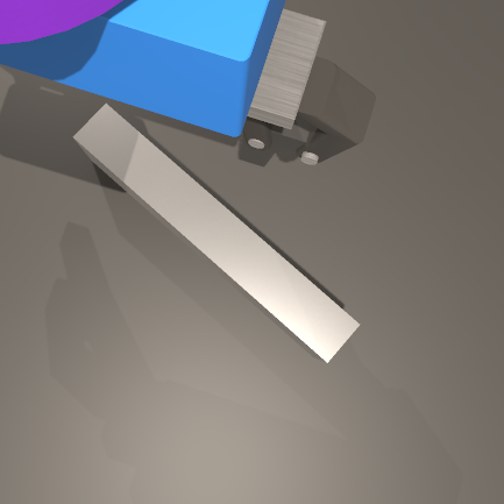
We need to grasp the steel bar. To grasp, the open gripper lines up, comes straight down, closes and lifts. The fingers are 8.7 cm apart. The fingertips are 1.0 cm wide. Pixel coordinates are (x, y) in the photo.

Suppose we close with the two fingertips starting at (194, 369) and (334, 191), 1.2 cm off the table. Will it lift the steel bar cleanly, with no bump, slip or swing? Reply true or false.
true
